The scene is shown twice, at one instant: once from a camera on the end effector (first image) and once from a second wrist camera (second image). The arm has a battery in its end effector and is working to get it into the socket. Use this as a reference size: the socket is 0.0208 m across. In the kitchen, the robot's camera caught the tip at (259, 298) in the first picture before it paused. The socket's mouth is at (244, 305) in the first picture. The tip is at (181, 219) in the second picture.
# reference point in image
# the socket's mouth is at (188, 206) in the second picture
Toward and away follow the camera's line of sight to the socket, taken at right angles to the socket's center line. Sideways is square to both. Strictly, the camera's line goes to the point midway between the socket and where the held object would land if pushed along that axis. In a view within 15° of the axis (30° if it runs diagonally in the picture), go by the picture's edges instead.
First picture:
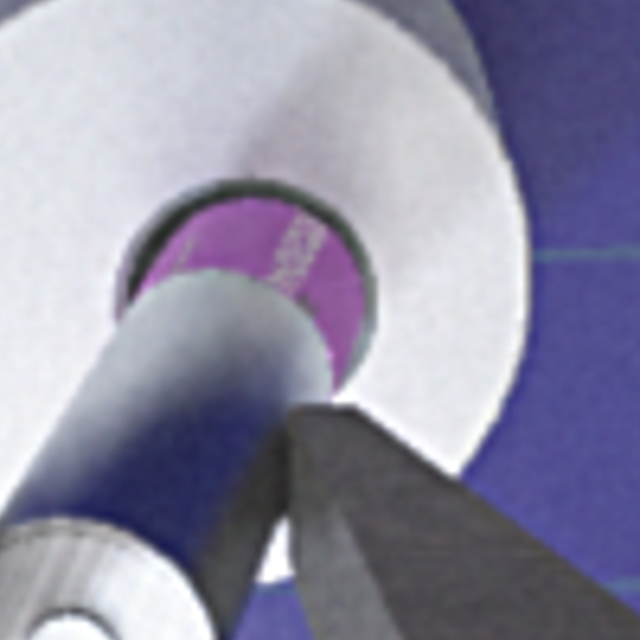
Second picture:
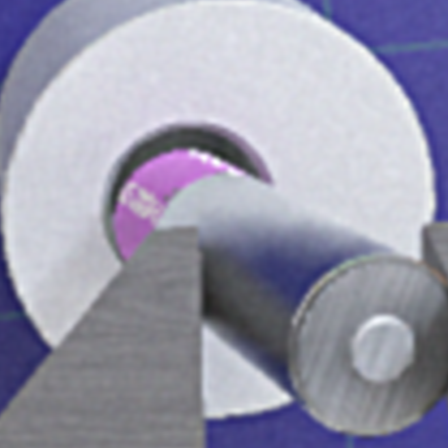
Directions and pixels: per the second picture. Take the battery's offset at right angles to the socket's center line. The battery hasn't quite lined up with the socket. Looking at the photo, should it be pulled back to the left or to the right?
It should be pulled back to the right.

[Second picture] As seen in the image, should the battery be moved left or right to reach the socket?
Right

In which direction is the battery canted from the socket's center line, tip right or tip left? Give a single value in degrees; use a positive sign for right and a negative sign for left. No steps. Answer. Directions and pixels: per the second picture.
-10.1

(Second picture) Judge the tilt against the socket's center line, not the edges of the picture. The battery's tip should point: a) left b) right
b
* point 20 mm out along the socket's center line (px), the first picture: (240, 382)
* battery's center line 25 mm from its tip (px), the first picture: (201, 410)
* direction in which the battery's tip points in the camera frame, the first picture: [0.30, -0.37, 0.88]
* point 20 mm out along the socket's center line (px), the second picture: (210, 247)
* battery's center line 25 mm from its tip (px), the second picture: (243, 259)
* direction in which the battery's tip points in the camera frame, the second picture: [-0.28, -0.18, 0.94]
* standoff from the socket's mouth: 1.6 mm
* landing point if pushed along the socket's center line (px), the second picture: (179, 216)
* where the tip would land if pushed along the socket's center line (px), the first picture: (259, 292)
